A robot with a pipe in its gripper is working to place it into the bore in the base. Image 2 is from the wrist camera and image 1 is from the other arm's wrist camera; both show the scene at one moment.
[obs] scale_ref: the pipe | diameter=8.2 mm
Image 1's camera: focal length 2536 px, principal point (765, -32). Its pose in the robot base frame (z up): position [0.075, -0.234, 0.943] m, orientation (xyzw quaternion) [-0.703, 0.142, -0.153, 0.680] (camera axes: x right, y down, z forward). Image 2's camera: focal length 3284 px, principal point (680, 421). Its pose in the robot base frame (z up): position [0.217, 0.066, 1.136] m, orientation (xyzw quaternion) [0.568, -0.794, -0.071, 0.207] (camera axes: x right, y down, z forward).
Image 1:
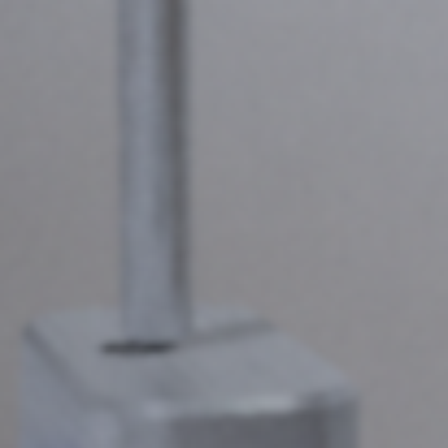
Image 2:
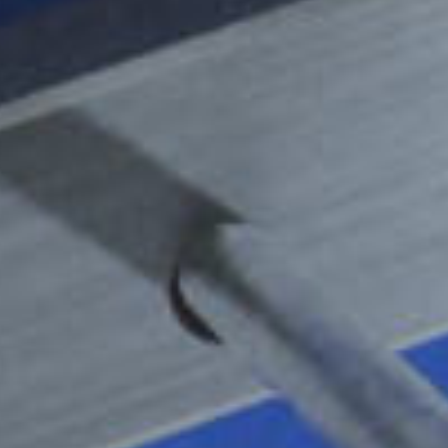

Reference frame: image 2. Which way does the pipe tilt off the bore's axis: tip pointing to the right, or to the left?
left
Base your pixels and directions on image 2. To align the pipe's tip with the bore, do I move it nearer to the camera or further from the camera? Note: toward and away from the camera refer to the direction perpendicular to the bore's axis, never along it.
further
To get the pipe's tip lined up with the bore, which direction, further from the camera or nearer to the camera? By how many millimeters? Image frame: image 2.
1.9 mm further
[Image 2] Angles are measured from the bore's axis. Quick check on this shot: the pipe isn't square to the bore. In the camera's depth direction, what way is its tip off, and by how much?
Toward the camera, 3°
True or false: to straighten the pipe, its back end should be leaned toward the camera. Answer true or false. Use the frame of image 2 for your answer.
true
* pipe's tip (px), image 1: (156, 330)
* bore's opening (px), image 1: (138, 347)
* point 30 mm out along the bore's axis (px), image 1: (142, 93)
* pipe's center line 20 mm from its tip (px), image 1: (155, 167)
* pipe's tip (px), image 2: (229, 273)
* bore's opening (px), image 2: (226, 289)
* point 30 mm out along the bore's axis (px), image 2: (278, 421)
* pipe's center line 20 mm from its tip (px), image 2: (311, 352)
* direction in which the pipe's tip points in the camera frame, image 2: [-0.42, -0.33, 0.85]
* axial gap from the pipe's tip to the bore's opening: 2.1 mm
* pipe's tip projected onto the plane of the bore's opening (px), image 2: (226, 265)
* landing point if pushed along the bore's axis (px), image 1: (156, 347)
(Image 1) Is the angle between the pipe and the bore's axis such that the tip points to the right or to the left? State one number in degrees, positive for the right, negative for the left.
1
